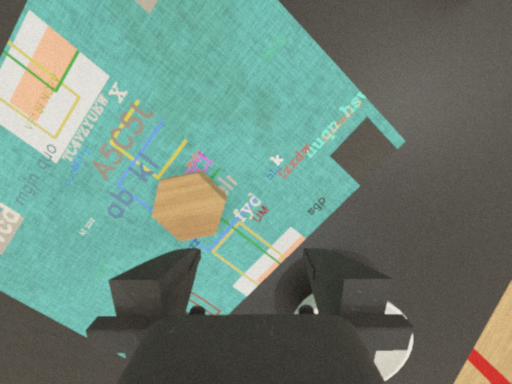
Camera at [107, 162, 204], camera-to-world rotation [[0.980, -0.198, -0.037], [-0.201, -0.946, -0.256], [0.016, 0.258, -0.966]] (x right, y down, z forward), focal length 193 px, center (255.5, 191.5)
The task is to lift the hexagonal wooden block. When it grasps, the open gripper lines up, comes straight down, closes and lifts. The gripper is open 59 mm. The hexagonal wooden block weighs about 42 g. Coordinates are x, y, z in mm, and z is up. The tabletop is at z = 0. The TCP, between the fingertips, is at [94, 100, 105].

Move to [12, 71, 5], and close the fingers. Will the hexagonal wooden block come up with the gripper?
No.
